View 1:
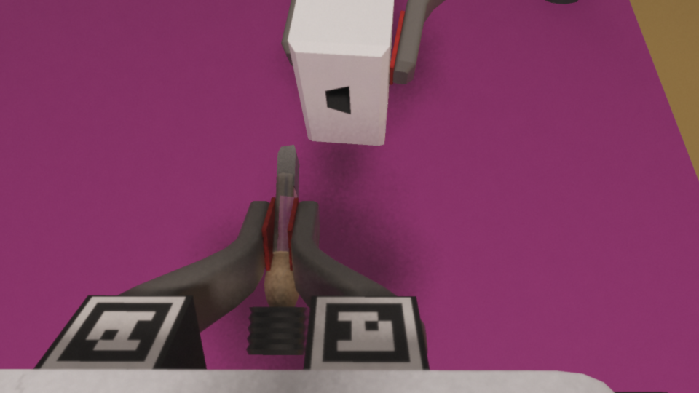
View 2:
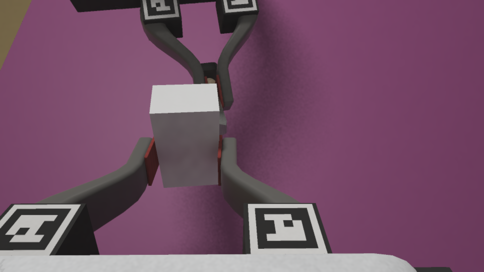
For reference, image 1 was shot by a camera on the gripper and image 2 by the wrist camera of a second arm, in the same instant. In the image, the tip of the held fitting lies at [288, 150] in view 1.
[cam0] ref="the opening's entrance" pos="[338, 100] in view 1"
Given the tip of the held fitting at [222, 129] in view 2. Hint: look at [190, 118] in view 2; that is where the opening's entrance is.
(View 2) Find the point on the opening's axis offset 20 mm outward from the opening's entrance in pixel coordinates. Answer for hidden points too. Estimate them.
[189, 87]
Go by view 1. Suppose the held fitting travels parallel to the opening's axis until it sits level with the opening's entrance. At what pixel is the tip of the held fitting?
[293, 127]
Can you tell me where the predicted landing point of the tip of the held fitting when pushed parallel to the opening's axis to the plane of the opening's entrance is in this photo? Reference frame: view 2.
[223, 141]
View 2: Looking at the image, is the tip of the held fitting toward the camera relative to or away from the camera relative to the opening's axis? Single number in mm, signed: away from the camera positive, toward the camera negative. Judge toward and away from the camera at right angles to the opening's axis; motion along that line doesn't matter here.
13.5
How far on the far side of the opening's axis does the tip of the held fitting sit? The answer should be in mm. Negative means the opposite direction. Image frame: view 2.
13.5
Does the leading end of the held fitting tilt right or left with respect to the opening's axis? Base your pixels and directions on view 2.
right
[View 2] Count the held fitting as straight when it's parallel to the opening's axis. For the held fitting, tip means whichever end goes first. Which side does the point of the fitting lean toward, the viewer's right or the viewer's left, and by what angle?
The viewer's right, 6°
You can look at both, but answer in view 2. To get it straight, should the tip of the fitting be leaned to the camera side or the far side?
Lean it 8° to the far side.
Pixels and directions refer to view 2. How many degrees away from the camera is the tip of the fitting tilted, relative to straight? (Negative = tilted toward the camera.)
-8°
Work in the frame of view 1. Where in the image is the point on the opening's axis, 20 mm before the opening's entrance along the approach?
[327, 173]
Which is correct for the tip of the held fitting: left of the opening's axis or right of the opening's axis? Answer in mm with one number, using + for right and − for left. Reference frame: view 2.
12.5
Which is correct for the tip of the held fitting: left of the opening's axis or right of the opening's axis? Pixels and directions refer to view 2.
right
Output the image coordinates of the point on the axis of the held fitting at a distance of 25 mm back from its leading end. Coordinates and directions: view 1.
[284, 245]
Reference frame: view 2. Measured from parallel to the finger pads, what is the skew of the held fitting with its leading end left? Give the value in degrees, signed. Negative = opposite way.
0
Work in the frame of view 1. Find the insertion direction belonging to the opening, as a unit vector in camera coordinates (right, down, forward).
[0.11, -0.90, 0.43]
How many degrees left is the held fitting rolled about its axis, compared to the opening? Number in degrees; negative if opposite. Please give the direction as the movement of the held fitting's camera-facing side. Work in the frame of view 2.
2
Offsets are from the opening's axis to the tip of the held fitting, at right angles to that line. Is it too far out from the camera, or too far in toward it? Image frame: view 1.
Too far out from the camera, 15.5 mm.
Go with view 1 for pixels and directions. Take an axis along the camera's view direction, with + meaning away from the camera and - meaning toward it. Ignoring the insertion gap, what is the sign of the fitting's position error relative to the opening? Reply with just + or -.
+
